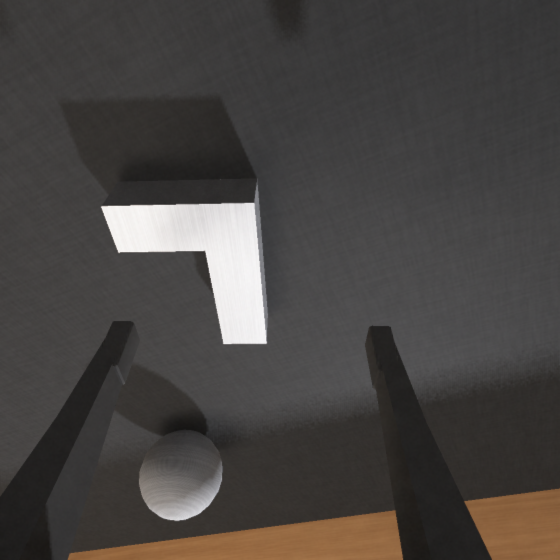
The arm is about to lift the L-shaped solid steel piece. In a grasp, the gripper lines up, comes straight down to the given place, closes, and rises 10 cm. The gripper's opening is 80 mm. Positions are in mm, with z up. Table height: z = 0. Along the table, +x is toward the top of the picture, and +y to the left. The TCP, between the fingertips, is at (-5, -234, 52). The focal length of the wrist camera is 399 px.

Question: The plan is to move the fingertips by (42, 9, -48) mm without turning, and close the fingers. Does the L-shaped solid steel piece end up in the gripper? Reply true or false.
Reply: false

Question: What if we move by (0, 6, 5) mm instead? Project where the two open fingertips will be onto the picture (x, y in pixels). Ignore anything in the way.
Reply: (116, 341) and (351, 345)

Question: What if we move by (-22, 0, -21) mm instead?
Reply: (163, 328) and (352, 332)

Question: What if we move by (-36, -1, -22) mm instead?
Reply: (172, 347) and (349, 351)

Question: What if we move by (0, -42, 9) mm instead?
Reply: (256, 353) and (498, 357)

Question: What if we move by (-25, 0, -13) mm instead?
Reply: (160, 346) and (353, 350)

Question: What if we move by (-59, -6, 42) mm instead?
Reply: (160, 523) and (376, 528)

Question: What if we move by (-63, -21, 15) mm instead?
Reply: (210, 457) and (399, 460)
